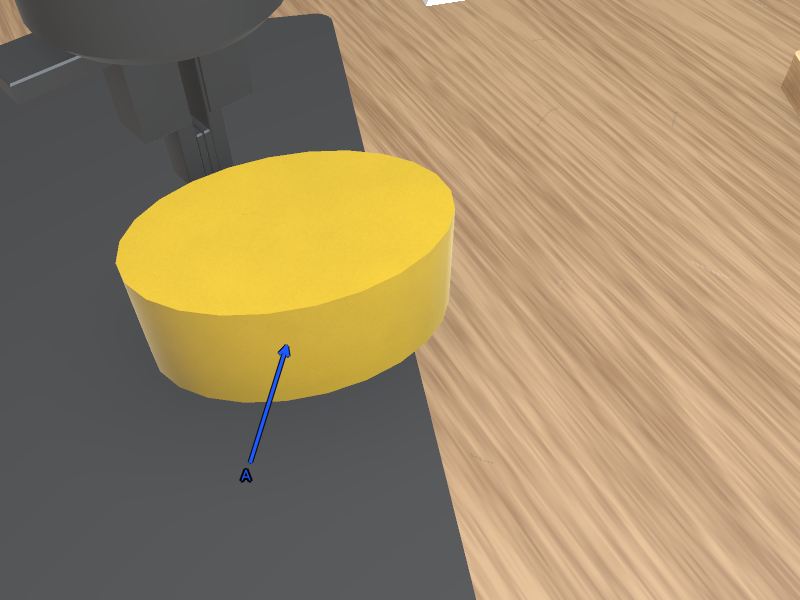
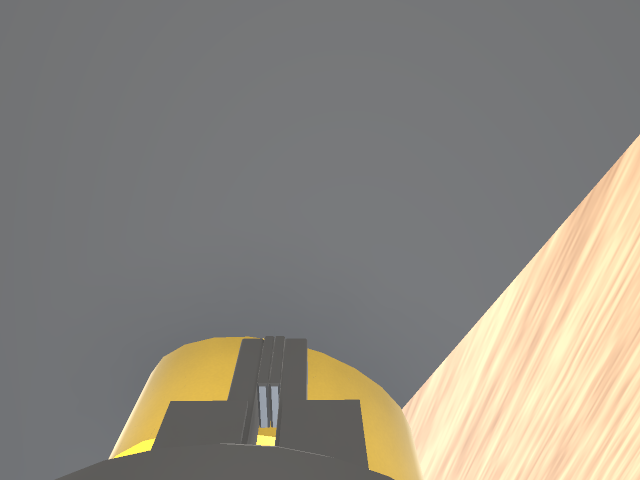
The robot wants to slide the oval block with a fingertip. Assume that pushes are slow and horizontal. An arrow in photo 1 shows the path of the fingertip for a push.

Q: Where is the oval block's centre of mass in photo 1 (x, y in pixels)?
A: (297, 273)
